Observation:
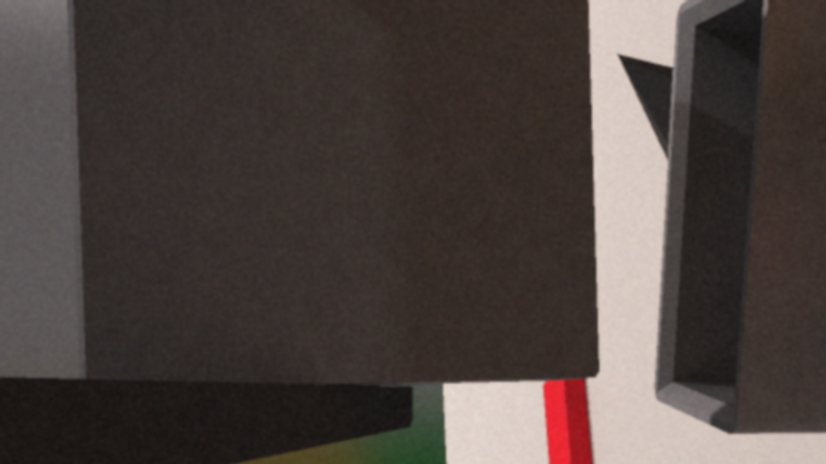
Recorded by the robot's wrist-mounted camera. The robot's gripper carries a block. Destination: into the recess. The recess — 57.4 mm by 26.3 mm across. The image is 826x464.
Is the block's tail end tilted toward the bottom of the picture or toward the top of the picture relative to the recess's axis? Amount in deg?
down, 2 deg
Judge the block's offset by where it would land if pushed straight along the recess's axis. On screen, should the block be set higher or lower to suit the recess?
lower
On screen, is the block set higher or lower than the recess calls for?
higher
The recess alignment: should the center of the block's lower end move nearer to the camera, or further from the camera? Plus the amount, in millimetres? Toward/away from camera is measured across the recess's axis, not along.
further, 1.5 mm
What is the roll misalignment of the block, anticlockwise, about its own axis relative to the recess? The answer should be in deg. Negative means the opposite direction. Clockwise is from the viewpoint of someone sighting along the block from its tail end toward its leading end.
10
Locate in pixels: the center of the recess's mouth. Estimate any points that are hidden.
[704, 206]
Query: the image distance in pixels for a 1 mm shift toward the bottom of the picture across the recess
6.8
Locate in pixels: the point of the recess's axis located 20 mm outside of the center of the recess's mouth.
[576, 198]
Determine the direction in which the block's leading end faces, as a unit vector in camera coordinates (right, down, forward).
[0.96, -0.03, 0.28]
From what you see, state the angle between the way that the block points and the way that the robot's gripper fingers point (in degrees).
46 deg
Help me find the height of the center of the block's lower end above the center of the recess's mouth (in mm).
21.1 mm
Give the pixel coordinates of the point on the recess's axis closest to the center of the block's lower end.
[569, 197]
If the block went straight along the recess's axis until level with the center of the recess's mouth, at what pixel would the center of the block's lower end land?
[709, 198]
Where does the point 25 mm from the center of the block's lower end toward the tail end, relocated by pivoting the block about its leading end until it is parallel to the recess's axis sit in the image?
[394, 177]
